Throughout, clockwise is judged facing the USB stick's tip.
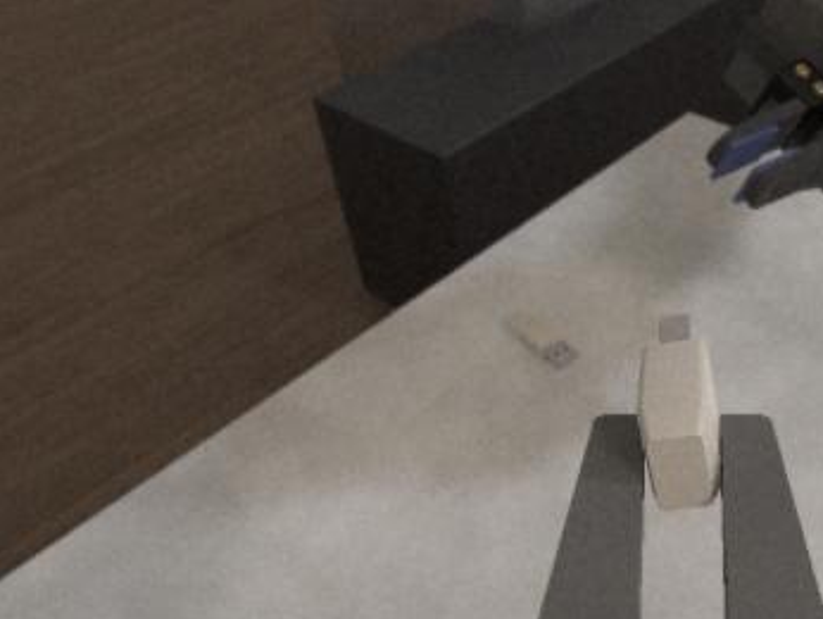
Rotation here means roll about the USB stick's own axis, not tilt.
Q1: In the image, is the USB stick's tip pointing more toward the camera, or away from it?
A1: away
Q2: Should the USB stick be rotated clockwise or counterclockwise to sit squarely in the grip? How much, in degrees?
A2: counterclockwise, 9°
